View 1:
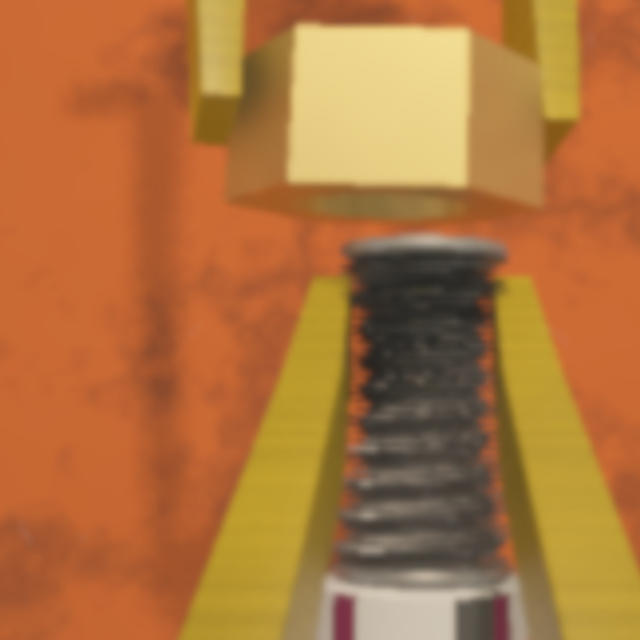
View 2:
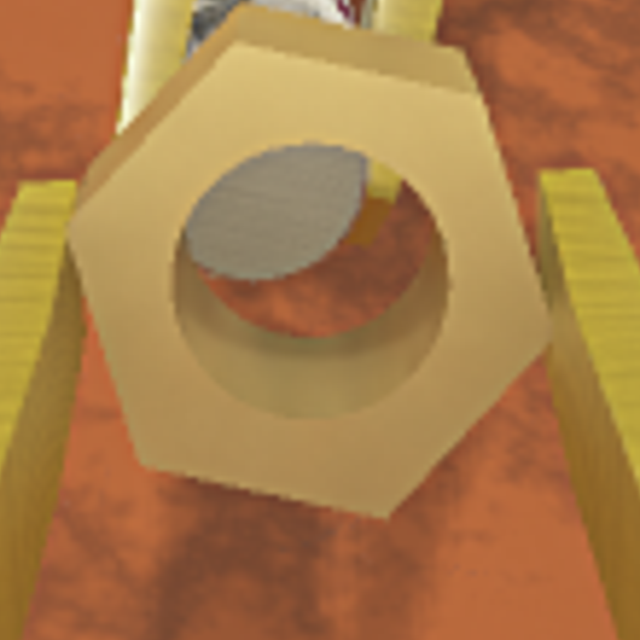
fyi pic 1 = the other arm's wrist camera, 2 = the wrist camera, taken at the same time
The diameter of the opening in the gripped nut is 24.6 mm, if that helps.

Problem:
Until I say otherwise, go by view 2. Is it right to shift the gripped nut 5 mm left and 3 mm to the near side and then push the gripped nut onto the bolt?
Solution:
Yes. It's already straight, so go ahead.
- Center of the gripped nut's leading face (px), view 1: (382, 207)
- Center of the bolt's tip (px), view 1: (424, 244)
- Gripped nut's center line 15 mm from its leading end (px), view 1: (386, 101)
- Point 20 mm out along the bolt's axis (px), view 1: (425, 101)
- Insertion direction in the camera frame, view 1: [-0.01, 0.96, -0.30]
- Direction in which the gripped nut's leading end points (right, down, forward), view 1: [-0.02, 0.95, -0.30]
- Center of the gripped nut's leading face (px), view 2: (309, 214)
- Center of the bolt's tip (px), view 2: (255, 173)
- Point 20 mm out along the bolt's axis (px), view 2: (254, 232)
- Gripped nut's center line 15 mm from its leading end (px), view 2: (310, 262)
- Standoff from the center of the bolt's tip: 5 mm
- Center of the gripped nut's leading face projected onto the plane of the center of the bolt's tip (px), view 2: (308, 199)
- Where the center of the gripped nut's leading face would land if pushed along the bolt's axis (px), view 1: (382, 245)
